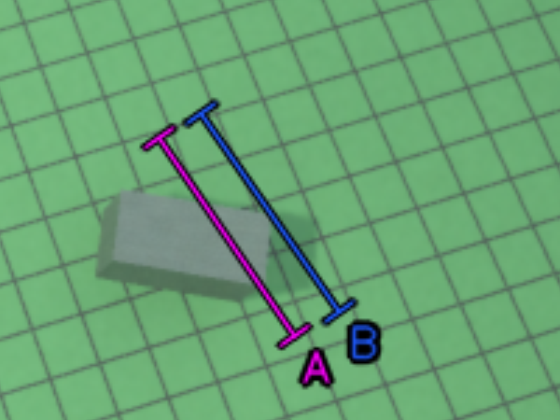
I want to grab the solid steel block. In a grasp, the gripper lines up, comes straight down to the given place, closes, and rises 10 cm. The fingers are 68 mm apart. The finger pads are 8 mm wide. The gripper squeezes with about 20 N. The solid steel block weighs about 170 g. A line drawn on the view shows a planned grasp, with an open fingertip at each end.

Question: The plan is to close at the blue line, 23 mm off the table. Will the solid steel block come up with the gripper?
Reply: No.
